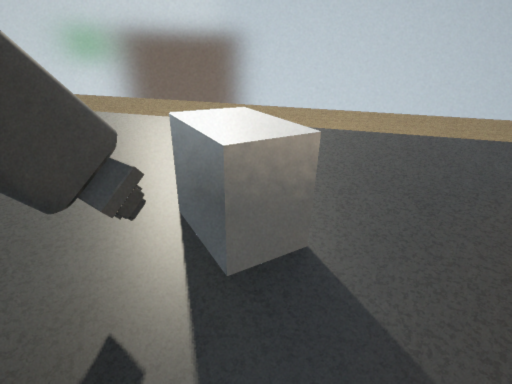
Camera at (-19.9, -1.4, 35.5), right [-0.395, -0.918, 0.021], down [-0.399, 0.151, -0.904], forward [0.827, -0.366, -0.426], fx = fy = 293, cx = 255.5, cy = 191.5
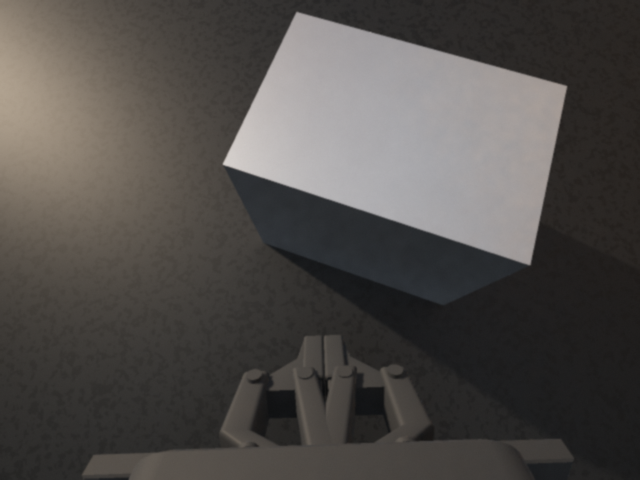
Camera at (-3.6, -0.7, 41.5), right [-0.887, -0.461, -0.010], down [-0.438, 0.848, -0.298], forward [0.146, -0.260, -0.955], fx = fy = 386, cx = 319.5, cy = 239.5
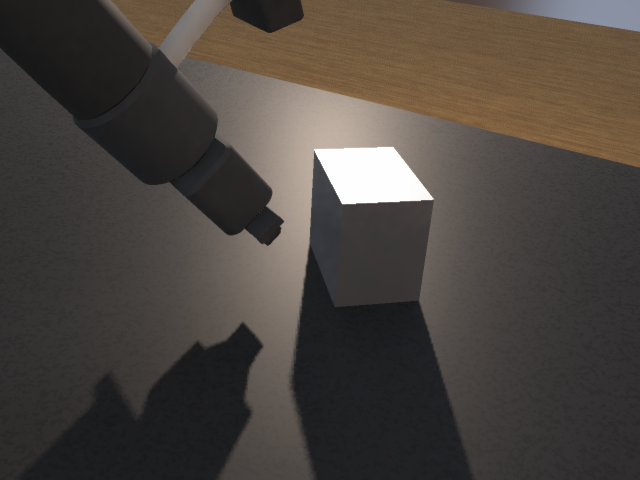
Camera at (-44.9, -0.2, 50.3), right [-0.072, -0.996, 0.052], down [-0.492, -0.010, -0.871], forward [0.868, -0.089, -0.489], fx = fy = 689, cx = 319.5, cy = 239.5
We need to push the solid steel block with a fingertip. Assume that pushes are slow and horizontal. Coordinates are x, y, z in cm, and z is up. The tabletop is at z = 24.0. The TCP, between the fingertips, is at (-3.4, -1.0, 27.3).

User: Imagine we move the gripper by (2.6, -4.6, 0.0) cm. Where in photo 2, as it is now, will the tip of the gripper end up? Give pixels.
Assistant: (317, 212)

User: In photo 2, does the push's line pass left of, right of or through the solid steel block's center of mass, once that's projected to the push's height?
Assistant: Left of it

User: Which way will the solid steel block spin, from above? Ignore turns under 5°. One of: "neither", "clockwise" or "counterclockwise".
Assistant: clockwise

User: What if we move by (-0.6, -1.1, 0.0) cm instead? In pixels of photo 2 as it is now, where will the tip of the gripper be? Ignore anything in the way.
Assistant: (351, 330)

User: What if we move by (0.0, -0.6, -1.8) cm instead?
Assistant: (330, 338)

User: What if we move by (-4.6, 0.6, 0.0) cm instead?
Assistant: (439, 433)
